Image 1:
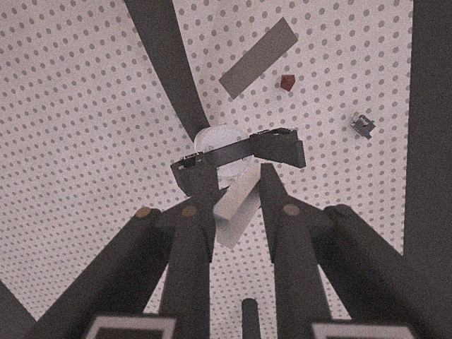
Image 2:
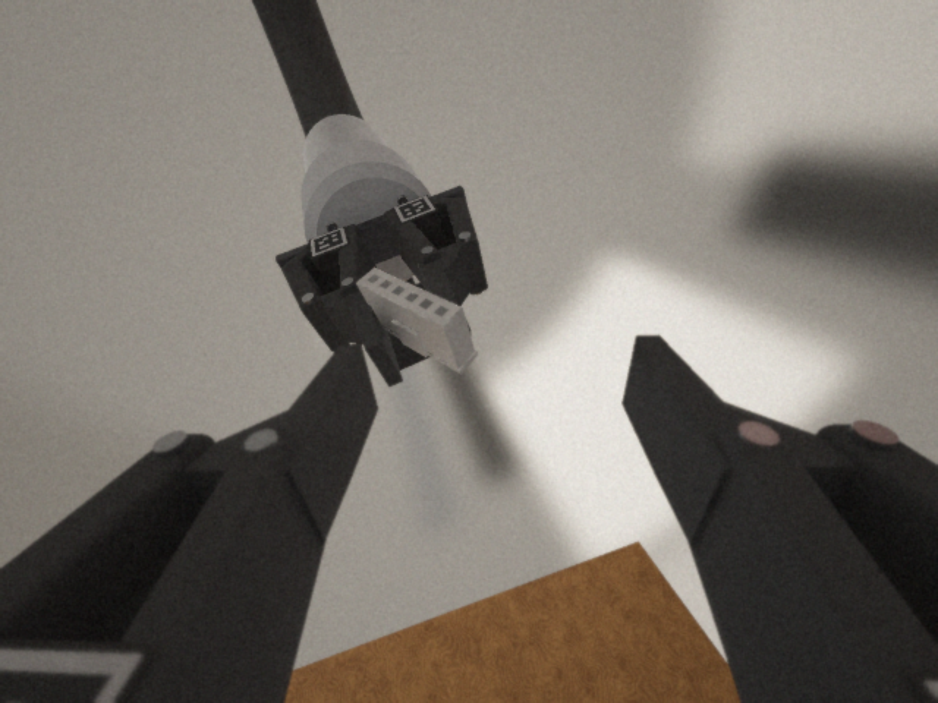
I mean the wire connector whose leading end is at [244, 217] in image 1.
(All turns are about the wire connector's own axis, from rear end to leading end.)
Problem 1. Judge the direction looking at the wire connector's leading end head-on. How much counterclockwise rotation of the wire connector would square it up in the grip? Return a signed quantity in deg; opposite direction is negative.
-30
